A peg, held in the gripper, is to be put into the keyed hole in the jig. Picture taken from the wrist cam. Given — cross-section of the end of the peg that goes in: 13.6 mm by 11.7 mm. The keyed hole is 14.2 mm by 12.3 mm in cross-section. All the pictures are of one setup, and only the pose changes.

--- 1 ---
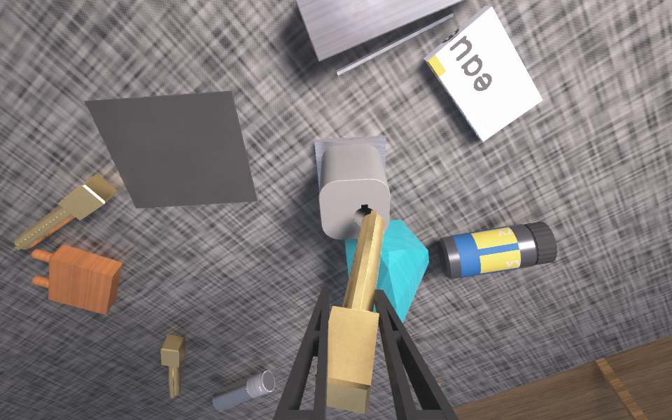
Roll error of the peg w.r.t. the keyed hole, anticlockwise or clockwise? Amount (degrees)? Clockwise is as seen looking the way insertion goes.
Clockwise, 3.4°
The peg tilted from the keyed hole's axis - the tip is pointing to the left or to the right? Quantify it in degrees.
Right, 11.7°
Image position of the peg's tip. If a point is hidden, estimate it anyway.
(373, 222)
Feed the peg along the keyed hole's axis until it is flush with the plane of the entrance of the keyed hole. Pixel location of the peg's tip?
(371, 207)
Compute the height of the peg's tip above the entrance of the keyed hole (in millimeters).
13.7 mm

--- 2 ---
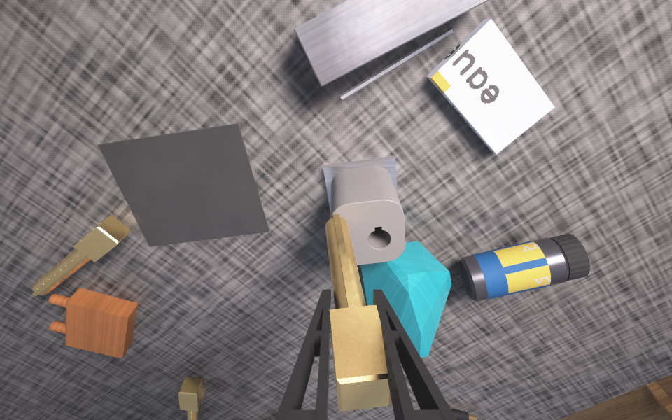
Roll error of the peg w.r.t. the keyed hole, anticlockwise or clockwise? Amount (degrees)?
Clockwise, 5.8°
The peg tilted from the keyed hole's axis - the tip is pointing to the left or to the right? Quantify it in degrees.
Left, 5.1°
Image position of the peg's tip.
(336, 225)
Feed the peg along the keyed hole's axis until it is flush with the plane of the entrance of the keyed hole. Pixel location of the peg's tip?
(336, 225)
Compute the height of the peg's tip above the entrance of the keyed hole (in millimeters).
0.7 mm

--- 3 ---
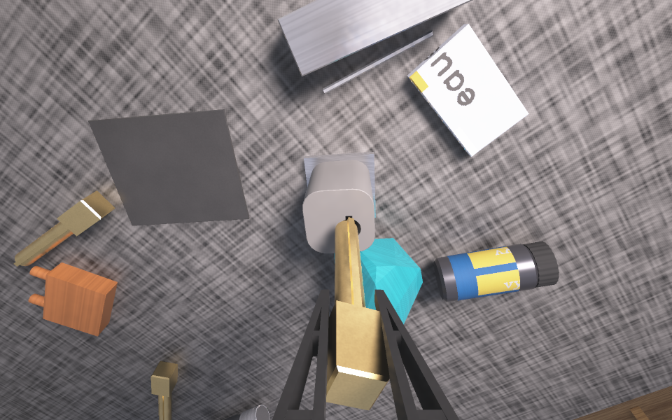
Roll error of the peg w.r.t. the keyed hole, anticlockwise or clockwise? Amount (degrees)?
Clockwise, 23.0°
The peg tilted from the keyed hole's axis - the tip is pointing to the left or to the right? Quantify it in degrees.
Left, 2.1°
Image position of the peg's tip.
(346, 229)
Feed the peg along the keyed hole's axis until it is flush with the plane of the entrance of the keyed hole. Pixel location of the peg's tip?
(346, 222)
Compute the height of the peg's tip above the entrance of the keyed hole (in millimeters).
7.5 mm

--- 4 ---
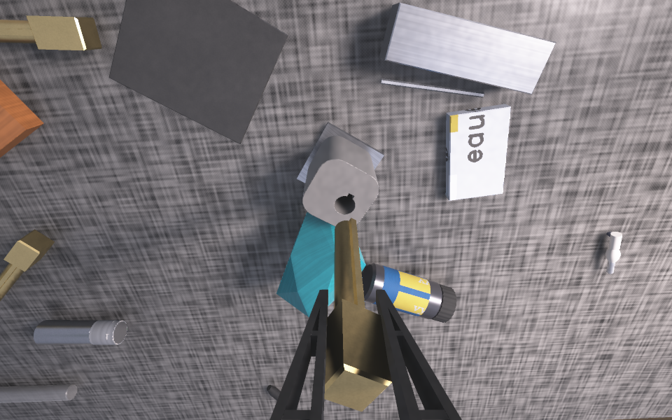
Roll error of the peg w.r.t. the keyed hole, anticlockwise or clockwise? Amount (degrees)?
0.0°
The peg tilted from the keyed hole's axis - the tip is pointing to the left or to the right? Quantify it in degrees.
0.0°
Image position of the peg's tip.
(345, 229)
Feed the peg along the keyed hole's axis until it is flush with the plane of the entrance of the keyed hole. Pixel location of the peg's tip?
(344, 205)
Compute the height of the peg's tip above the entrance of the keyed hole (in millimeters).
27.1 mm

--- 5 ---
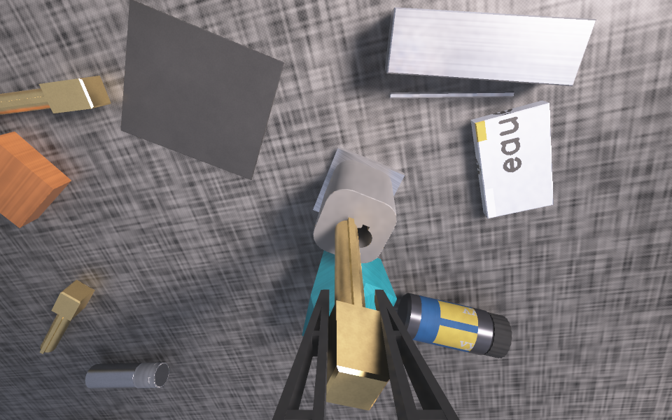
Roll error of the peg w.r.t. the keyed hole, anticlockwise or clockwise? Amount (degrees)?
Anticlockwise, 2.4°
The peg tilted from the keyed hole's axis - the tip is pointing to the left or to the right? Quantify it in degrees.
Left, 5.4°
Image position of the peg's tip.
(346, 229)
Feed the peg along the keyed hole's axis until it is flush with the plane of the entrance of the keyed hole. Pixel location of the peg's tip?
(346, 228)
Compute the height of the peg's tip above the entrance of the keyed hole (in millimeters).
0.7 mm

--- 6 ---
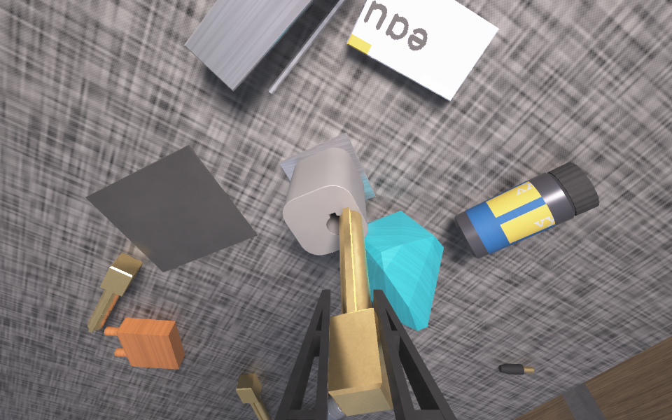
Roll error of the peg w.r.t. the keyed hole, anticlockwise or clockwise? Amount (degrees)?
Clockwise, 6.6°
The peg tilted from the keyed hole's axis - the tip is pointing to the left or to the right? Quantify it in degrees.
Left, 1.5°
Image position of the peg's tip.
(350, 218)
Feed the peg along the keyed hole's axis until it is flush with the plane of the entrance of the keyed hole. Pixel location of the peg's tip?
(350, 217)
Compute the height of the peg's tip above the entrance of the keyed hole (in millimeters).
0.5 mm

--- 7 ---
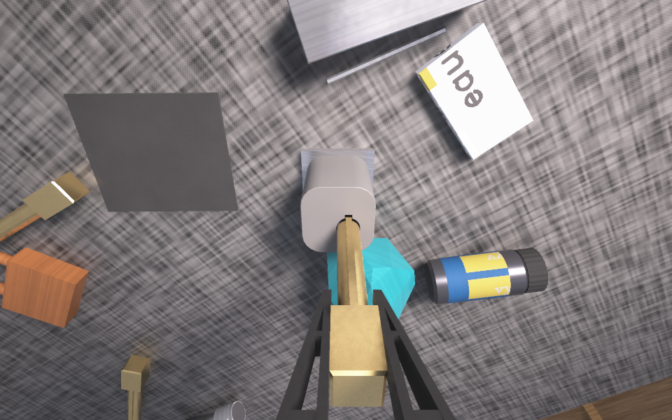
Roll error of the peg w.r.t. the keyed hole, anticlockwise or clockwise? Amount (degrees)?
0.0°
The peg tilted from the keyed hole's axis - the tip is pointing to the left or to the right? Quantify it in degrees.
0.0°
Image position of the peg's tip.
(348, 229)
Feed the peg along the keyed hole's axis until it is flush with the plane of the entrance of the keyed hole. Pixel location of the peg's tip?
(348, 228)
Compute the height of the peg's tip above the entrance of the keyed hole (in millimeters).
1.1 mm

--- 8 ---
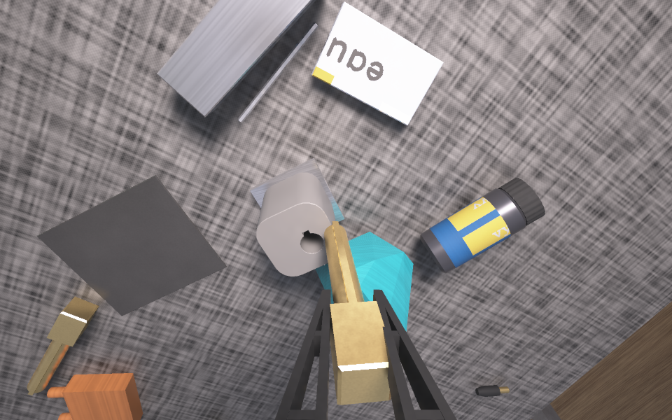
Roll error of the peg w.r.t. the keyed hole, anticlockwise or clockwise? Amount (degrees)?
Clockwise, 25.3°
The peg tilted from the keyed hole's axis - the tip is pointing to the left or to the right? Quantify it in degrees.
0.0°
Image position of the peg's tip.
(334, 233)
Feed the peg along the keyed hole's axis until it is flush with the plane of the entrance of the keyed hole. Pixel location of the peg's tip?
(334, 233)
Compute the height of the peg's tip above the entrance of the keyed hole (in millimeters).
0.2 mm
